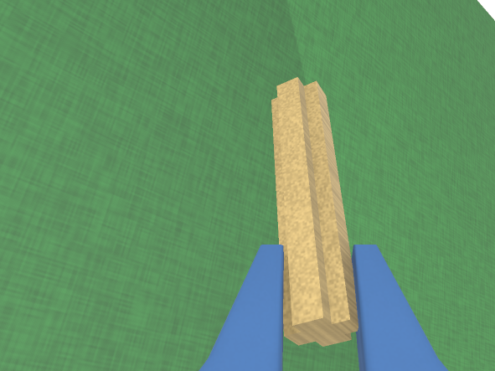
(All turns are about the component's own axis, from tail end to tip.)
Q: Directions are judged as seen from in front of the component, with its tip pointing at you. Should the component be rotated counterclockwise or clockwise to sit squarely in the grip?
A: counterclockwise
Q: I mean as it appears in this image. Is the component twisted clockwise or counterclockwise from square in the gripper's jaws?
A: counterclockwise
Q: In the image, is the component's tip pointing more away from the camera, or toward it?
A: away
